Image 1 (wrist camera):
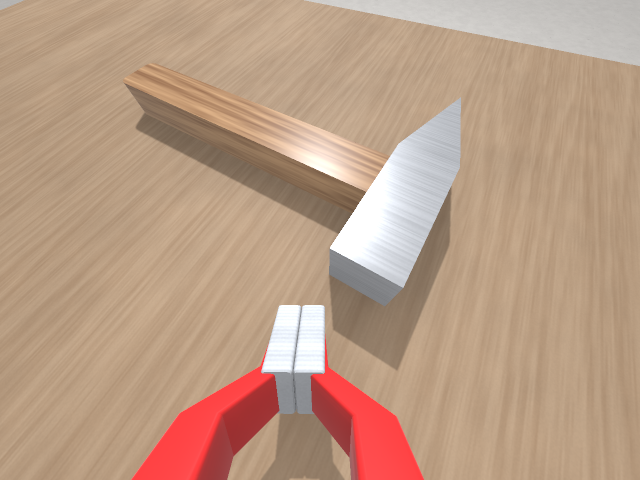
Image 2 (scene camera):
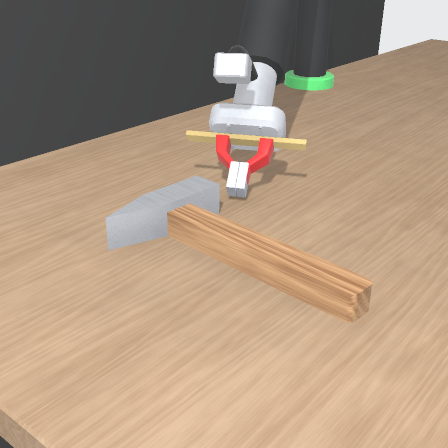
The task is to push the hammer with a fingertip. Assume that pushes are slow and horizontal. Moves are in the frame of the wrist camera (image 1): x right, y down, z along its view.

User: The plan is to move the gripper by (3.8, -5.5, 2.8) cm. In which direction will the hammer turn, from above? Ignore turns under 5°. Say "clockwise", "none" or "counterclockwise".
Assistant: none

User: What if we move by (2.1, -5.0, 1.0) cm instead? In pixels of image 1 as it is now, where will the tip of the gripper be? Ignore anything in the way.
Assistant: (349, 209)
